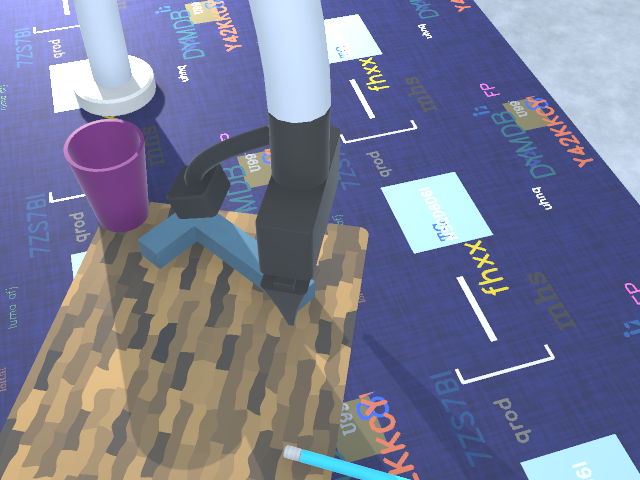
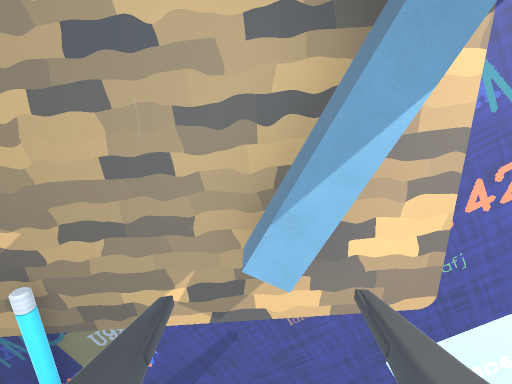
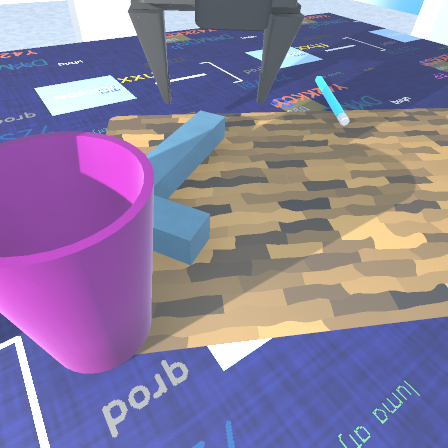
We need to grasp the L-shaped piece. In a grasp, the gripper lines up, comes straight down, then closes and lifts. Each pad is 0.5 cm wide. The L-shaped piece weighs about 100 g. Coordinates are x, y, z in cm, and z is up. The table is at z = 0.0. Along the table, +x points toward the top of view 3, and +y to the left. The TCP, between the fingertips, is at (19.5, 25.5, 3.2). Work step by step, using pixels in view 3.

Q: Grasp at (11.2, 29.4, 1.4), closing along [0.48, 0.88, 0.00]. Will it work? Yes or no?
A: Open fingertips: (119, 156) and (203, 187)
Their height above the table: 1.4 cm
Way in: clear.
The fingers overlap it by 0.7 cm from their tips.
Width at the pads: 2.5 cm
Once gripped, the pads press on it about 5° from head-on.
Weight: about 100 g
Center of mass: (170, 176), 0.9 cm horizontally from the middle of where it's gripped
The pads can hold that.
Answer: Yes
